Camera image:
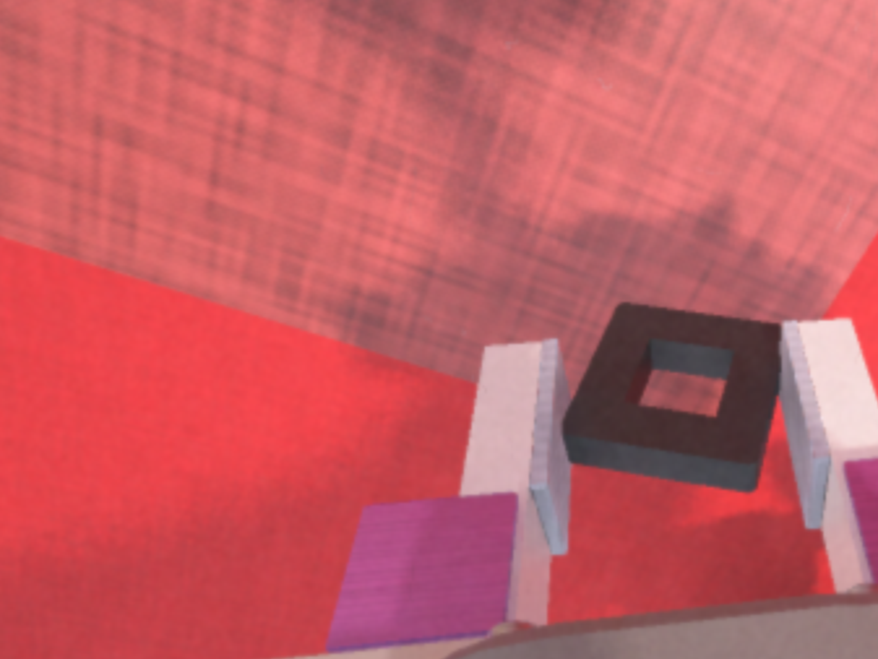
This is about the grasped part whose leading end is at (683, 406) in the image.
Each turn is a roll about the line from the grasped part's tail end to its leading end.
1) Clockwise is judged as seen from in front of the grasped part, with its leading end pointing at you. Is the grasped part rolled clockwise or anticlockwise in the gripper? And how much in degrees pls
anticlockwise, 18.1°

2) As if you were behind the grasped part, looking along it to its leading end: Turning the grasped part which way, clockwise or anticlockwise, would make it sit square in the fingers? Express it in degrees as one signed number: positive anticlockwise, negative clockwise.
18.1

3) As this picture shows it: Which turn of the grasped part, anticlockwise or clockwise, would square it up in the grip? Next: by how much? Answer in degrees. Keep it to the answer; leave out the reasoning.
anticlockwise, 18.1°
